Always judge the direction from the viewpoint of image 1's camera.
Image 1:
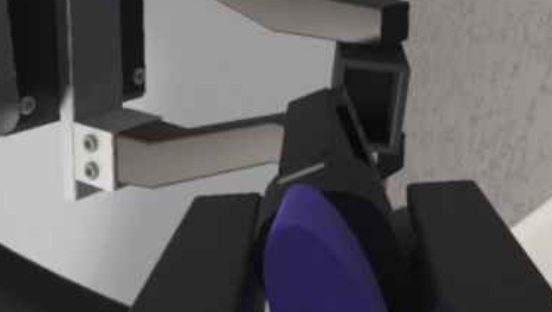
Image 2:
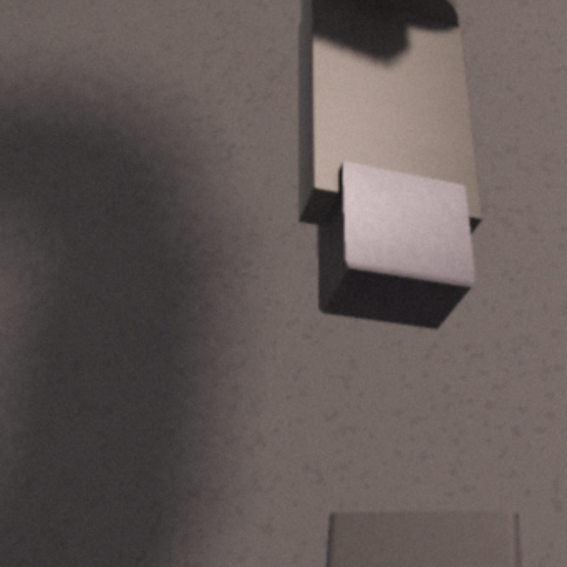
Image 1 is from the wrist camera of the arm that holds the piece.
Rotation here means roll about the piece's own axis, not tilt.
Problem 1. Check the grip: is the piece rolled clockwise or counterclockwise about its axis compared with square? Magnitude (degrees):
Counterclockwise, 18.4 degrees
